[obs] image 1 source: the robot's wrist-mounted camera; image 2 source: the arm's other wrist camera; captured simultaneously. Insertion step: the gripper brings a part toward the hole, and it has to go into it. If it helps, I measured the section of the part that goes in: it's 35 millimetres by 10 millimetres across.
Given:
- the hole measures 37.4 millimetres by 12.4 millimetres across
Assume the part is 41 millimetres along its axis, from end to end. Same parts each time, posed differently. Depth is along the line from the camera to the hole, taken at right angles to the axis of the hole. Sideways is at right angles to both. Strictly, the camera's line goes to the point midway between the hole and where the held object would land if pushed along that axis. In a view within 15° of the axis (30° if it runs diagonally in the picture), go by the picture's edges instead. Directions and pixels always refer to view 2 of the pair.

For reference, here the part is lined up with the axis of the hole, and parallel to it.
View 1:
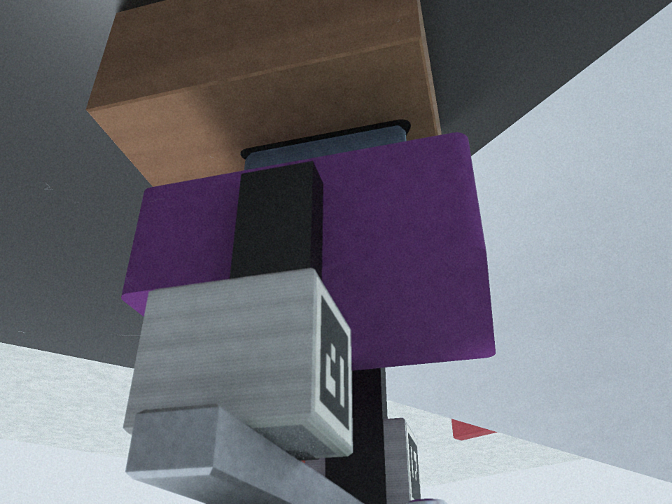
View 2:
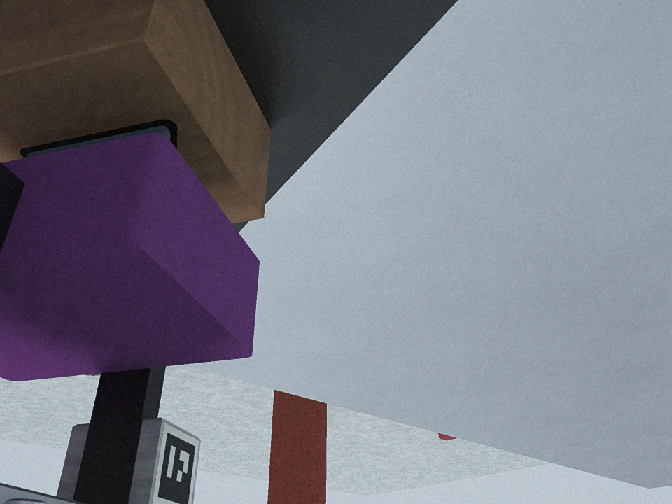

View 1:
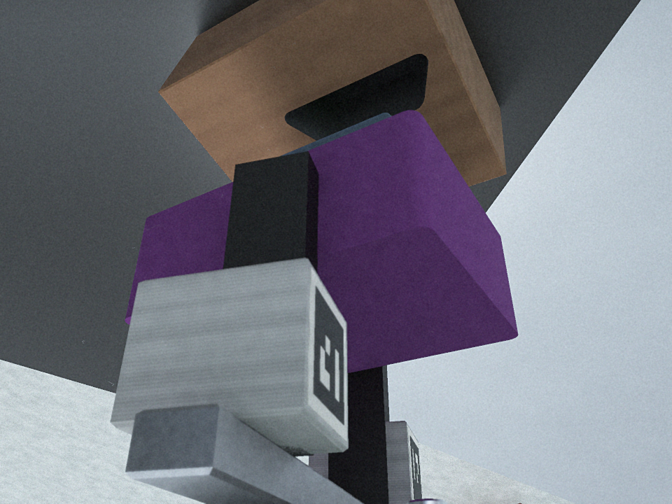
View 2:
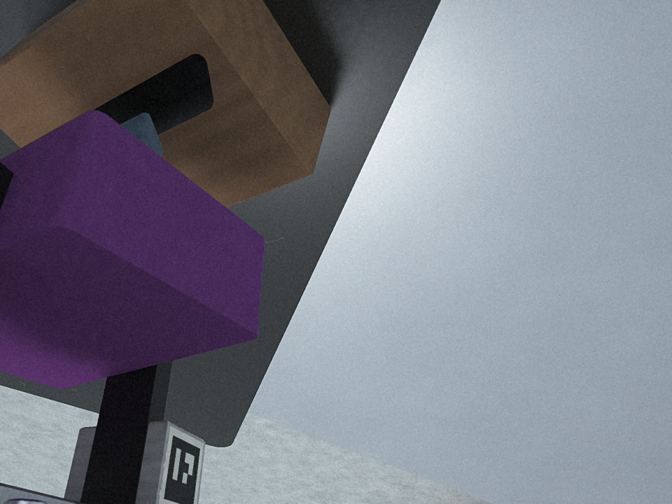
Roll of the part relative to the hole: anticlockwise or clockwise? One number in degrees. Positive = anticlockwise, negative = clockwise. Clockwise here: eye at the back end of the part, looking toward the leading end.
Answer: -0.4
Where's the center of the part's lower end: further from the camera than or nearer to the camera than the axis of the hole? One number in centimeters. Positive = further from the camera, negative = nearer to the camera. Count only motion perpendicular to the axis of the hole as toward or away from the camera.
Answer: 0.5
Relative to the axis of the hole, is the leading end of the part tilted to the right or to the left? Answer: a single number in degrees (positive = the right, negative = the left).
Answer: -14.6
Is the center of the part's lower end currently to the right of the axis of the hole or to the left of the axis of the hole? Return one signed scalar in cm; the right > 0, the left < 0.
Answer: -0.3

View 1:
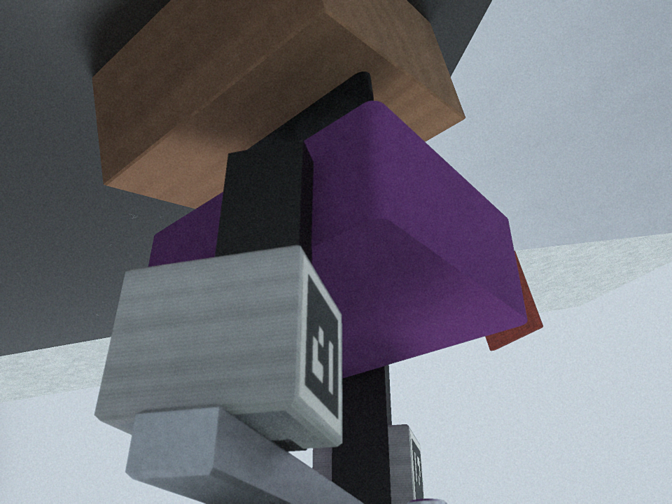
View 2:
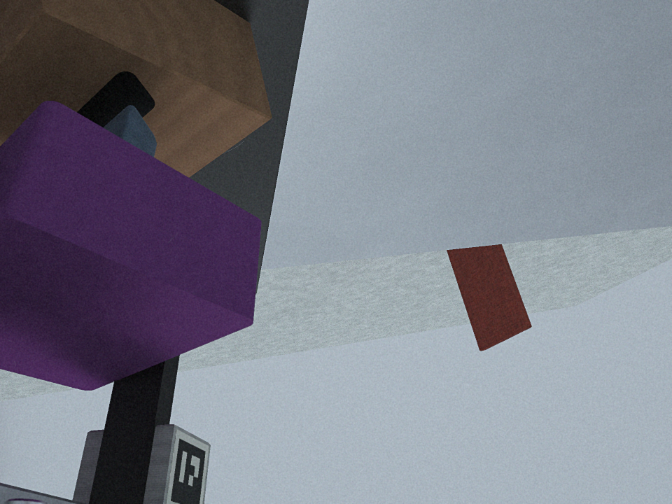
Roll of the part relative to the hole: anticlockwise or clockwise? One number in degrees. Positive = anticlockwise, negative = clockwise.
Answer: 1.9
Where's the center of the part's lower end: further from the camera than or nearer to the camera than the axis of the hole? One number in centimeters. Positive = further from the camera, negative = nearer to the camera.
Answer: -0.2
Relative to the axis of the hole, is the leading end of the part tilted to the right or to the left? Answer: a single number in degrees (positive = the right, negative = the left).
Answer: 15.9
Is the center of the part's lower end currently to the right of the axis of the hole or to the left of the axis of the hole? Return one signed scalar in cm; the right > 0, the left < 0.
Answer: 0.1

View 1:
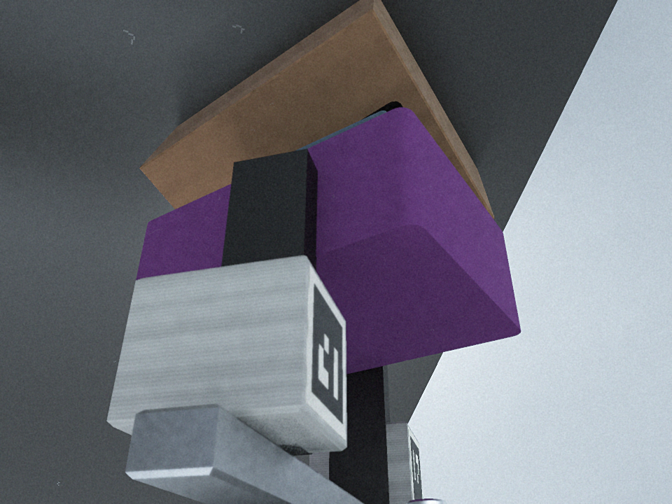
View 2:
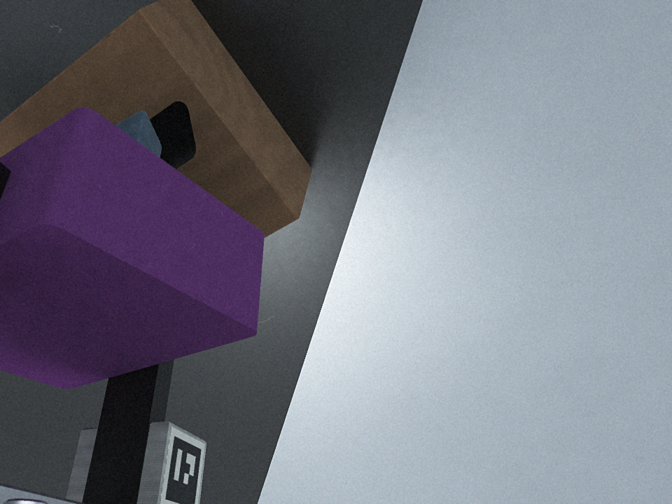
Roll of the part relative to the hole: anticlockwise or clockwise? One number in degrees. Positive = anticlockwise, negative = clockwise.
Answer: -1.0
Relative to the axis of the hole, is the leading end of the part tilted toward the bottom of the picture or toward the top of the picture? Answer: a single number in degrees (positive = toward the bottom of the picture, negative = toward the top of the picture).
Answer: -22.6
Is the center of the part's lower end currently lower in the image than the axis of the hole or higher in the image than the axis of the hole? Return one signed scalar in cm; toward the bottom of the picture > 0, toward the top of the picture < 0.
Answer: -0.6

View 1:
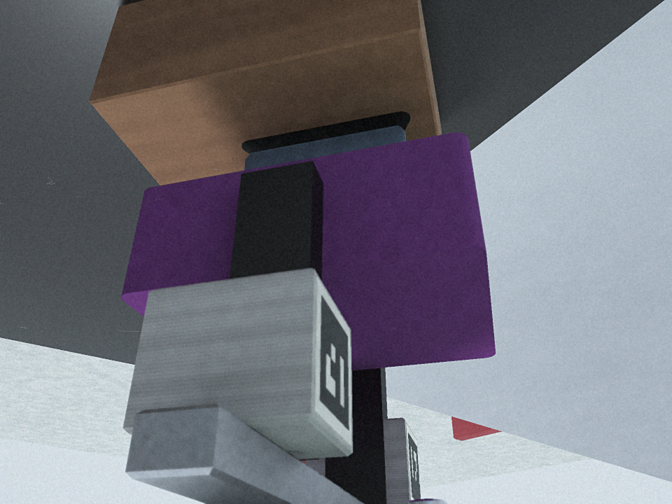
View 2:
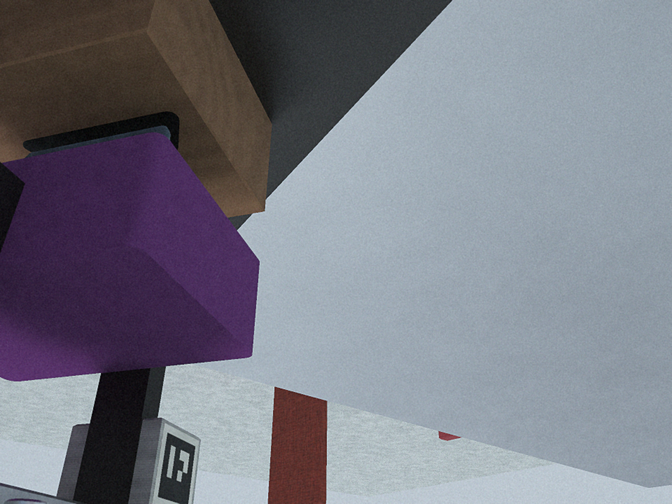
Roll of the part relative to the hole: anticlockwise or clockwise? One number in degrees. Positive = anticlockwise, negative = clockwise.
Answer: 0.0
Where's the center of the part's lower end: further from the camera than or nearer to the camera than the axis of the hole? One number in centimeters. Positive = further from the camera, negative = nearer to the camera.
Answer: 0.0
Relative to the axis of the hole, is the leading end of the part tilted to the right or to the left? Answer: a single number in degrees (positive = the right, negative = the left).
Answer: -0.1
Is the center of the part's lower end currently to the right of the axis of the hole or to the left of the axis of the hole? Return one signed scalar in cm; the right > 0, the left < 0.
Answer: 0.0

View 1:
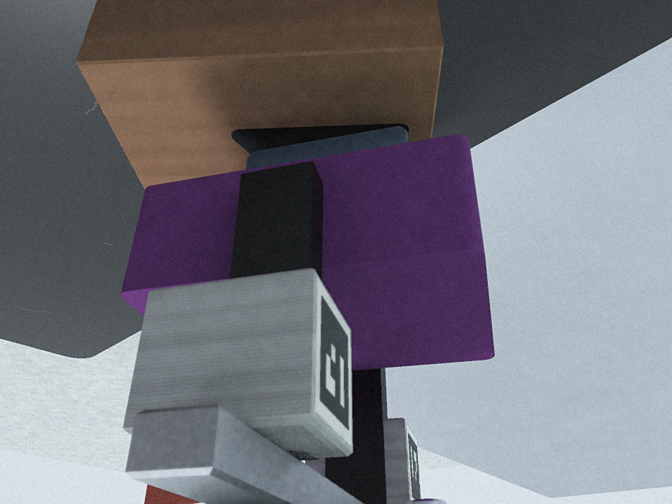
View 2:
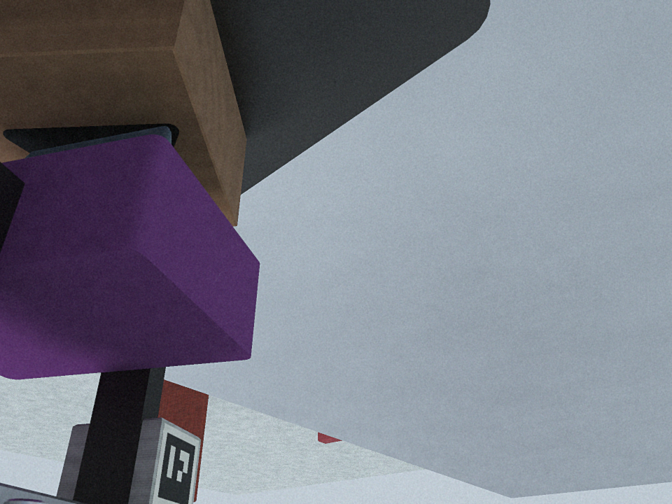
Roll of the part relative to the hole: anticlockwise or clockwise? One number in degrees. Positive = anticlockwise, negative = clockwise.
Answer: 12.2
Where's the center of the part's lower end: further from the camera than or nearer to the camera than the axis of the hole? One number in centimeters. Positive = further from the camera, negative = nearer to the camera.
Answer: 0.0
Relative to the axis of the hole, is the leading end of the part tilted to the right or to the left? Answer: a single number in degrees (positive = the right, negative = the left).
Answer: 0.6
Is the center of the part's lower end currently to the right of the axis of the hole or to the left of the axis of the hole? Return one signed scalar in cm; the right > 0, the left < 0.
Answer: 0.2
